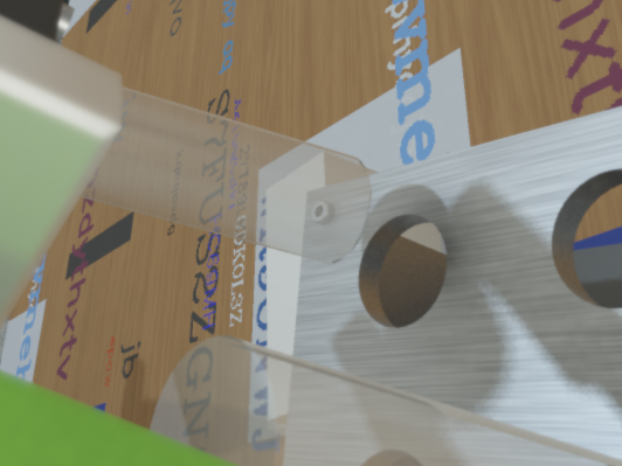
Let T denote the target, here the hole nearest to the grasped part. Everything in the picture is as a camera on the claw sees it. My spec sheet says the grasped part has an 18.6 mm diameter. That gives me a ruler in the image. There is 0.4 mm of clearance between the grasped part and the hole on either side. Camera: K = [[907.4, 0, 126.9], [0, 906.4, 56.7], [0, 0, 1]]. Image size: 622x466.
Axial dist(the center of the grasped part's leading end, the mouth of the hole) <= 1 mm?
No
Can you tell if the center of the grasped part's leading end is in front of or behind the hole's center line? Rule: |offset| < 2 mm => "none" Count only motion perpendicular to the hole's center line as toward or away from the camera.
Behind
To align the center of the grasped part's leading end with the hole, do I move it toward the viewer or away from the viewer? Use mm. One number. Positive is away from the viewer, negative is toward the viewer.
-5.9
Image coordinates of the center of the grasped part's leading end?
[343, 210]
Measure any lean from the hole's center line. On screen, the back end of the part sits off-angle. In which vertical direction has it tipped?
Down
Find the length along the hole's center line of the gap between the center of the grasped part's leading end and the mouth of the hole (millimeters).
10.5 mm
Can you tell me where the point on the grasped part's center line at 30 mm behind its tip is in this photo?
[180, 164]
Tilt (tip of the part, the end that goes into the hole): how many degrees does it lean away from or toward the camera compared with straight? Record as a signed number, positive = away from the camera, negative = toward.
-12°
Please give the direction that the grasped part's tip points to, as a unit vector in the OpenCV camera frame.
[0.93, 0.29, 0.22]
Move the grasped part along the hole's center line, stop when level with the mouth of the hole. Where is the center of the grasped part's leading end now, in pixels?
[388, 229]
